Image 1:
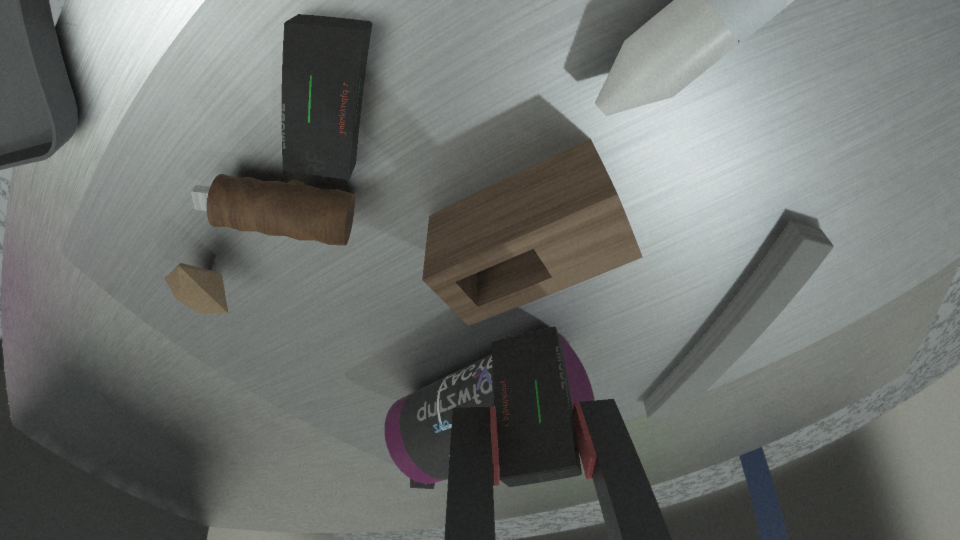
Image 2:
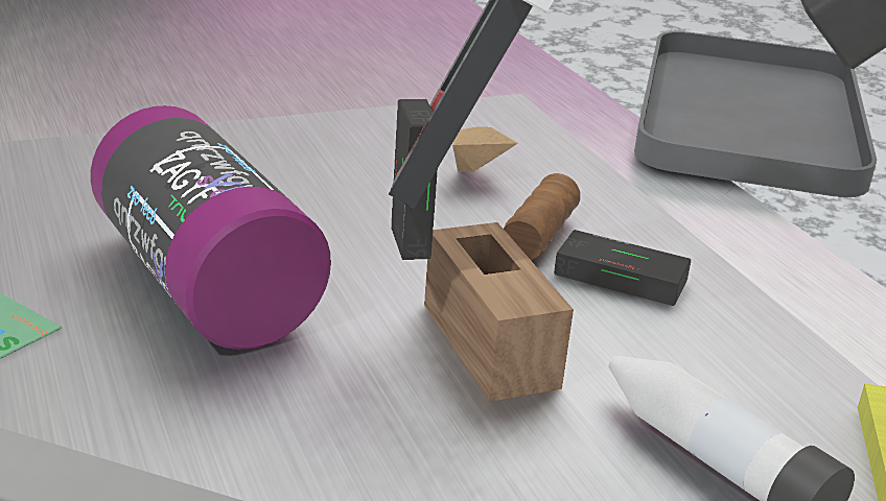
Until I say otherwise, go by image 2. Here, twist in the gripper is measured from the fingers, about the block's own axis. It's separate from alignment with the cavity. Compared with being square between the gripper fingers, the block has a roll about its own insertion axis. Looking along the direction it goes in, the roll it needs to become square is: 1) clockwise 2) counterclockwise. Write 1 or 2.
1

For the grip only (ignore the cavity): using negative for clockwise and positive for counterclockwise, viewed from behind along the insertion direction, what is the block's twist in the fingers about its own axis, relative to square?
20°

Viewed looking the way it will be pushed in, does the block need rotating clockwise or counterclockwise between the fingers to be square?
clockwise

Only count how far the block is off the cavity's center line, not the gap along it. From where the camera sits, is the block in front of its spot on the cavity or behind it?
in front

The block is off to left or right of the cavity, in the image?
Left

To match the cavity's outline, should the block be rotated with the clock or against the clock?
against

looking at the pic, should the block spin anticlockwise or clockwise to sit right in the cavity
anticlockwise

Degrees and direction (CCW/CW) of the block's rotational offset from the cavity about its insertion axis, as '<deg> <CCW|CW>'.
9 CW
